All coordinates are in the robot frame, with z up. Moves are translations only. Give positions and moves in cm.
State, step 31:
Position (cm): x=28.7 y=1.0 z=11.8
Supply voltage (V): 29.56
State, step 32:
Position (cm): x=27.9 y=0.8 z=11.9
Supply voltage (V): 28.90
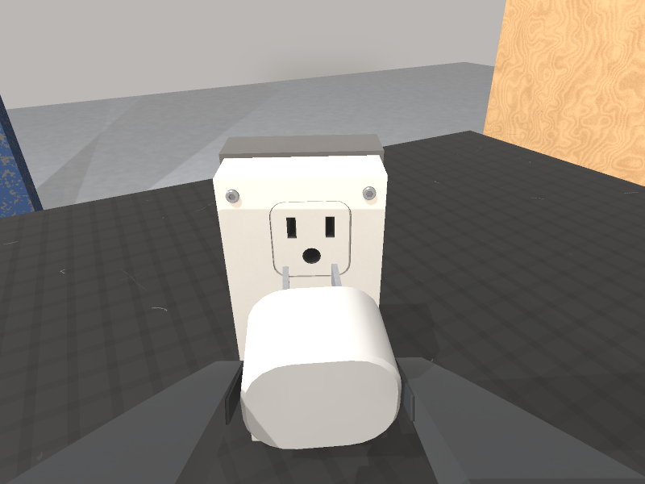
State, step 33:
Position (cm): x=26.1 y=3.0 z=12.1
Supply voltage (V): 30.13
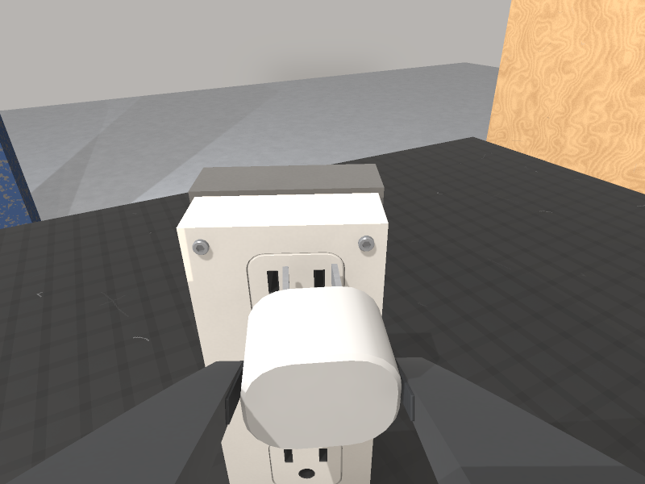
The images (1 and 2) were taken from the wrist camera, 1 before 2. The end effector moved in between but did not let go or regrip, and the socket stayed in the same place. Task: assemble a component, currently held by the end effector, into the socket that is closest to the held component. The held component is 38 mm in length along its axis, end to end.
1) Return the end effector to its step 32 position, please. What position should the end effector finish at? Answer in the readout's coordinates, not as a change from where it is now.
x=27.9 y=0.8 z=11.9
